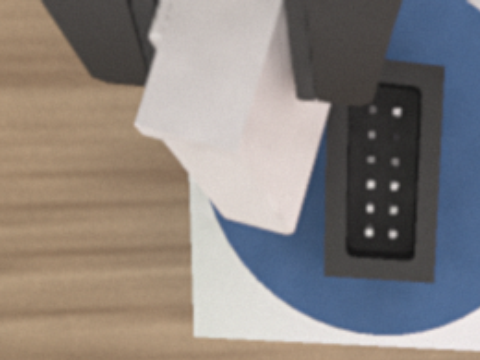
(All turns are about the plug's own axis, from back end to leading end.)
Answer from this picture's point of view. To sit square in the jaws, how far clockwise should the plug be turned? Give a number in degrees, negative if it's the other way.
-12
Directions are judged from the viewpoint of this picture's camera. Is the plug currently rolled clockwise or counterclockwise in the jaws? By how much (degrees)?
clockwise, 12 deg
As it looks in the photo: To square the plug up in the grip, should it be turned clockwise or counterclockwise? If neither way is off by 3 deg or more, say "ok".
counterclockwise
